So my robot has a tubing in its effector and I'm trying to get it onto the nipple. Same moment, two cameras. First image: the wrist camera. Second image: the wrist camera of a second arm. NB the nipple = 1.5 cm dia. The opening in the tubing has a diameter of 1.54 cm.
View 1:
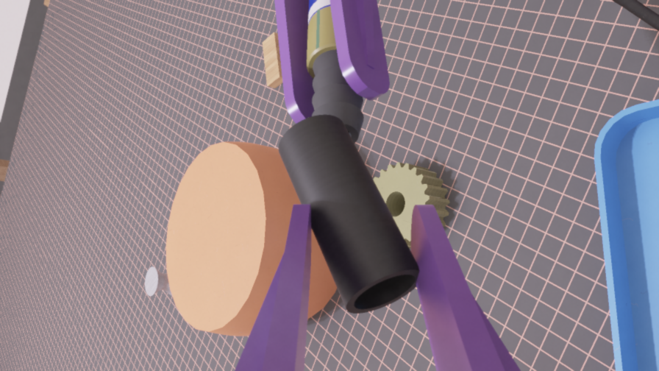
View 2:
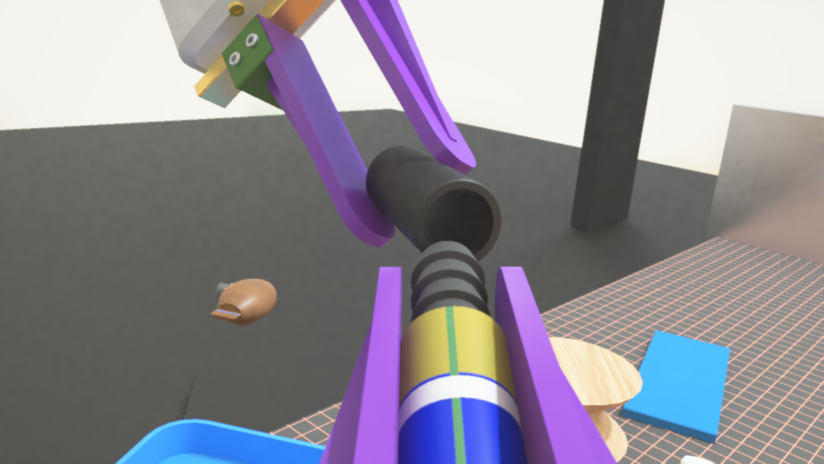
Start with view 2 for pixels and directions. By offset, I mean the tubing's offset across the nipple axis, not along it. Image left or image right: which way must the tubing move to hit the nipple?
Image left
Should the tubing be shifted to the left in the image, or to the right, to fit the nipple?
It should be shifted to the left.
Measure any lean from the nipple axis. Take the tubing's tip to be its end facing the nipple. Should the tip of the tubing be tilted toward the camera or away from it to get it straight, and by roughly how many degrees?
Away from the camera, 14°
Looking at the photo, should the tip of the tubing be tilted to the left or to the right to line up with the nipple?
To the left.
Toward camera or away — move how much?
7.2 mm away from the camera.
